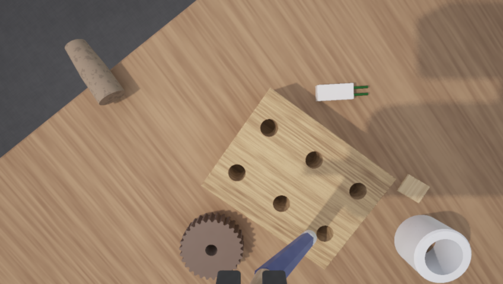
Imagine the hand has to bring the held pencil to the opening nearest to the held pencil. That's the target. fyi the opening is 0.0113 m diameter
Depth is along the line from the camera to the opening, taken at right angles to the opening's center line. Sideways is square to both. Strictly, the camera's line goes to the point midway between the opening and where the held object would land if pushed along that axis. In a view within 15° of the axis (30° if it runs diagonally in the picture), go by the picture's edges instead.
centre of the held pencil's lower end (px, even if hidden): (309, 237)
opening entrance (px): (324, 233)
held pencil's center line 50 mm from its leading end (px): (291, 254)
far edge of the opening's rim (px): (328, 240)
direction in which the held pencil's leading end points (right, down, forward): [0.38, 0.17, 0.91]
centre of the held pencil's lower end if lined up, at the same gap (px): (326, 235)
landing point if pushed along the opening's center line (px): (308, 235)
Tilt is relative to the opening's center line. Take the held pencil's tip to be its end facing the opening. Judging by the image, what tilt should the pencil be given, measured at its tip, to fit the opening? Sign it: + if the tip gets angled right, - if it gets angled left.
-12°
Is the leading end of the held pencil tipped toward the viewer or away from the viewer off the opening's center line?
away
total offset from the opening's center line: 10.7 mm
